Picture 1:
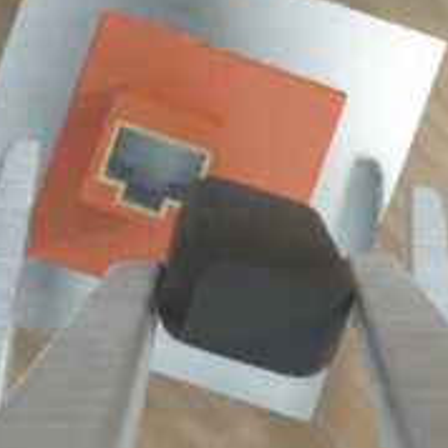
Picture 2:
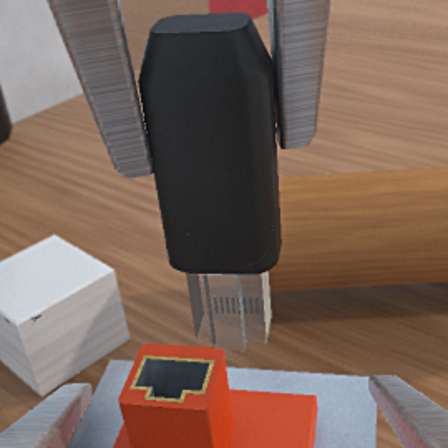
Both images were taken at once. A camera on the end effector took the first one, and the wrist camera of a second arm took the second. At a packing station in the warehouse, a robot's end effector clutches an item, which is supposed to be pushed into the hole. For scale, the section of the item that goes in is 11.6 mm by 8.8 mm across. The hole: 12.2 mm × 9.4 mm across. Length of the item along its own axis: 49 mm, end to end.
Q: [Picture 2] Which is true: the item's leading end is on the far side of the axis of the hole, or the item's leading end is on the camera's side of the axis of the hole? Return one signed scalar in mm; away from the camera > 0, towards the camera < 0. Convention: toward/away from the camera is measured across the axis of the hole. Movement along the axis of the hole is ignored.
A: -4
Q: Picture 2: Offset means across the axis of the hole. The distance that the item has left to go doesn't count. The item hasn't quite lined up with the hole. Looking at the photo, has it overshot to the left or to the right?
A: It has overshot to the right.
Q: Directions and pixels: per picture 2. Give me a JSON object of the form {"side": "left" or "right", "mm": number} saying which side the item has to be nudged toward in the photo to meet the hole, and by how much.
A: {"side": "left", "mm": 12}
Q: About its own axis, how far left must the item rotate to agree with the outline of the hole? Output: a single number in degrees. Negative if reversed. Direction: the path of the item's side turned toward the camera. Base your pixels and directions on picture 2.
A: +1
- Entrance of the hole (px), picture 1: (154, 165)
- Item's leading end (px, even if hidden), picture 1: (243, 213)
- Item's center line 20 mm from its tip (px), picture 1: (248, 246)
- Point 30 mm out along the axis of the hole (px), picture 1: (142, 204)
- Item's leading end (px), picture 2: (234, 328)
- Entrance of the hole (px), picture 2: (173, 374)
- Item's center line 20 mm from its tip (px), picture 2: (223, 225)
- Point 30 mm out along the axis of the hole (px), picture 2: (146, 233)
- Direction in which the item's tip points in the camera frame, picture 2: [0.08, 0.82, 0.57]
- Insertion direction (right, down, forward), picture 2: [0.08, 0.82, 0.57]
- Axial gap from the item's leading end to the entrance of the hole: 12 mm
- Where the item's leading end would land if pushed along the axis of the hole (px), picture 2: (240, 380)
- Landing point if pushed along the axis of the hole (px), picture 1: (240, 197)
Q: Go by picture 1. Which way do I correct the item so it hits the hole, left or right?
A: left
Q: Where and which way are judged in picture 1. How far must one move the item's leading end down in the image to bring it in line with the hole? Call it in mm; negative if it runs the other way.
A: -4
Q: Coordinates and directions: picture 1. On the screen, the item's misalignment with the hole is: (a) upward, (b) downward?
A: (b) downward
